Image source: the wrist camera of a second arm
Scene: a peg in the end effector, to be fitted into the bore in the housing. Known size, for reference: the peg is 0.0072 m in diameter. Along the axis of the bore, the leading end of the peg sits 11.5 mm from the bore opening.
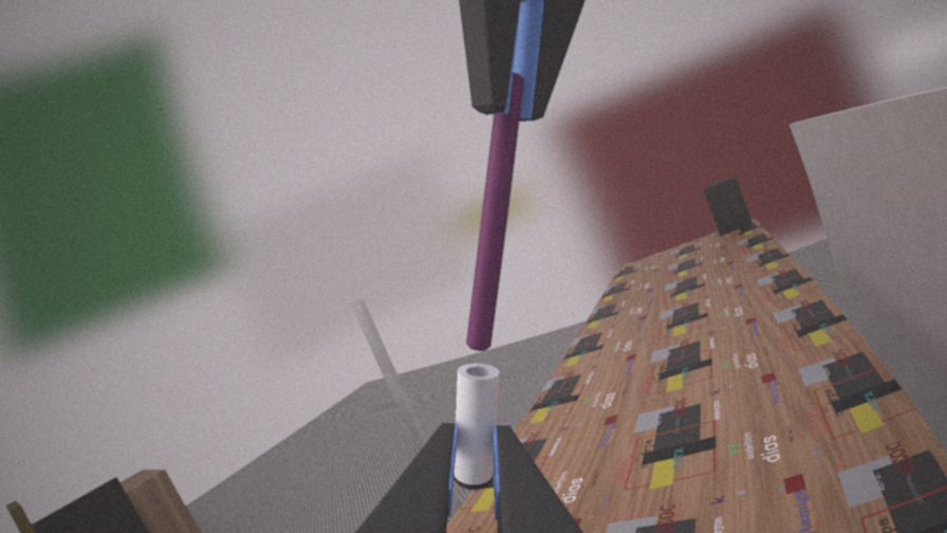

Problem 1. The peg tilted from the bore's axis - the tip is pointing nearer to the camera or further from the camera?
nearer
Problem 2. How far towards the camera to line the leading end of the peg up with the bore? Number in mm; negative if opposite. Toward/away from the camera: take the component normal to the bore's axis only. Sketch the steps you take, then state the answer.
Tip at (478, 348), bore at (478, 371)
Gap along the axis ≈ 11.5 mm
Pushed straight in, it lands at (476, 384)
Its miss has a component of 13.6 px nearer to the camera
Scale that way ≈ 1.35 px/mm
Offset = 13.6 / 1.35 = 10.1 mm
Answer: -10.1
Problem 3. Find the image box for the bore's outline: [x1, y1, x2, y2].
[466, 366, 490, 376]
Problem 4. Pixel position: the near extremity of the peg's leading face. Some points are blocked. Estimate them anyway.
(477, 350)
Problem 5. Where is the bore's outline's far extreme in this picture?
(478, 366)
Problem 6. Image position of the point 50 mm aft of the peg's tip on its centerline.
(500, 168)
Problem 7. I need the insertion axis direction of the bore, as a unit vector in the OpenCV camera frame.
[-0.04, 0.98, 0.19]
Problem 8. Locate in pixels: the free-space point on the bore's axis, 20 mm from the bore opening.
(481, 309)
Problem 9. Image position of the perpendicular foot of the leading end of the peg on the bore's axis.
(480, 336)
